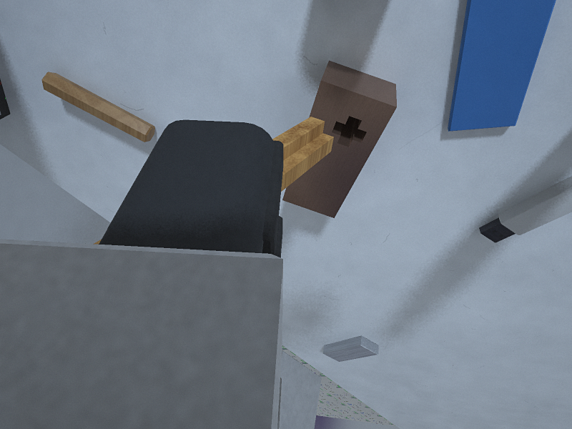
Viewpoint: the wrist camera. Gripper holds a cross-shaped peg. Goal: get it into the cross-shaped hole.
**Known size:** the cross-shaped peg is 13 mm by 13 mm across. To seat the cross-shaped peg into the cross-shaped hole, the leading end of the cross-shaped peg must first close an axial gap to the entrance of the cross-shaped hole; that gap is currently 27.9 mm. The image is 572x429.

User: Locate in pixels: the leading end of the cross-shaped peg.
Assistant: (315, 137)
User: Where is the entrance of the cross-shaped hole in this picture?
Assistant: (349, 132)
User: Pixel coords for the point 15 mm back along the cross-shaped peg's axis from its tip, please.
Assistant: (290, 155)
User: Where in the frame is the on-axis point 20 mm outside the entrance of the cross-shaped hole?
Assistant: (344, 159)
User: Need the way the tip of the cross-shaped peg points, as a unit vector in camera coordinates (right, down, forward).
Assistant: [0.56, -0.52, 0.64]
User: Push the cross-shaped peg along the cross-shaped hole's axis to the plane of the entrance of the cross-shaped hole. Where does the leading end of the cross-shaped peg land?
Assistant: (327, 100)
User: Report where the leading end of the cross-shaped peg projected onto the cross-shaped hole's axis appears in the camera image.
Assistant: (341, 172)
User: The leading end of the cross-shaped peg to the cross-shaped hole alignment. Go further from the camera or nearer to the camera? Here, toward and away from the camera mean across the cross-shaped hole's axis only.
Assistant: further
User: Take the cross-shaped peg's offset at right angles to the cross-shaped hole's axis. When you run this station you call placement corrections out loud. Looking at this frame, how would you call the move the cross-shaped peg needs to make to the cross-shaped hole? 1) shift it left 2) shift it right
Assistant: 2
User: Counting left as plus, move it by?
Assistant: -11.5 mm
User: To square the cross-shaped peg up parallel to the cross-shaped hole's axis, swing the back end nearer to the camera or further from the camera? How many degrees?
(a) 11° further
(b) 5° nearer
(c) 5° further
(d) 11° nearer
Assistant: c
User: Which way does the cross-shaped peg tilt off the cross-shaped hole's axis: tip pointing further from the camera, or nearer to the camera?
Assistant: further
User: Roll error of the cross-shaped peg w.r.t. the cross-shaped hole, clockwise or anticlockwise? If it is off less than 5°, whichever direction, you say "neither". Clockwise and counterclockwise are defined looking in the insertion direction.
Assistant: anticlockwise
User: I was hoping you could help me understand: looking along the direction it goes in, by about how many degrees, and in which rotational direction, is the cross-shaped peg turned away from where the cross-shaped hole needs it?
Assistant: 12° counterclockwise
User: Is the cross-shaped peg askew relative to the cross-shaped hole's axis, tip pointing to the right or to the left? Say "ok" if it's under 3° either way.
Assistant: right
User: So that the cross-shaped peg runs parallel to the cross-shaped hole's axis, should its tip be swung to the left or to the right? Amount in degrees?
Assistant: left, 21°
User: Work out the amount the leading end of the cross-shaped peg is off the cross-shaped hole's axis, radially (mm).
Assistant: 16.3 mm
